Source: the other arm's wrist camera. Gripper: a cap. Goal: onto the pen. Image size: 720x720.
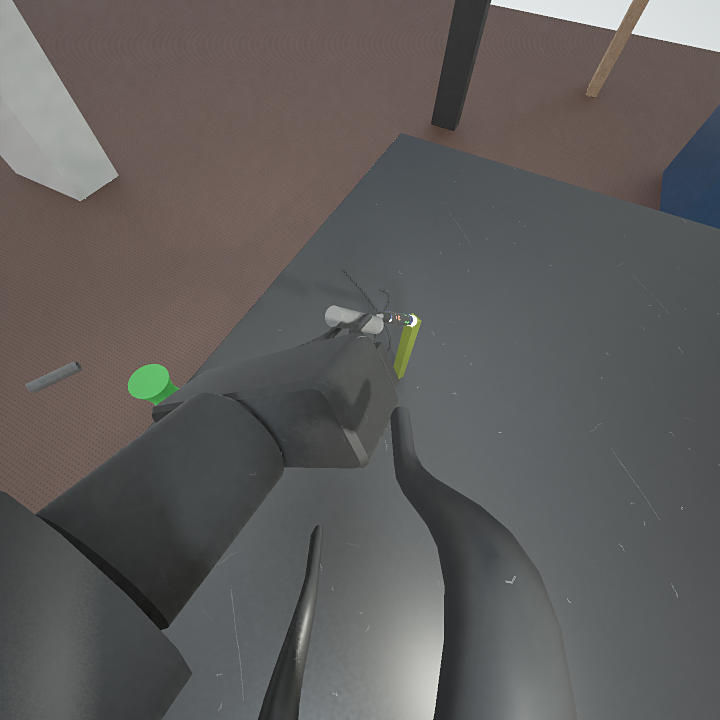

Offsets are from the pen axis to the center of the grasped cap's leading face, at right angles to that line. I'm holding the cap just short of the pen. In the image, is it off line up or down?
down
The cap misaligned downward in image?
Yes
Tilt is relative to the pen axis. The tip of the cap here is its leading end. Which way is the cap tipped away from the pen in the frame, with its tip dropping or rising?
dropping
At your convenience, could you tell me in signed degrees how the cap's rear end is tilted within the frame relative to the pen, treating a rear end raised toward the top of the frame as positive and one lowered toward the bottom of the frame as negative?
+3°
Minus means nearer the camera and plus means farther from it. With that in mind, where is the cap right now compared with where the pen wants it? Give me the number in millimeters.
-6.2 mm
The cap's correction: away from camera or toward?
Away from the camera.
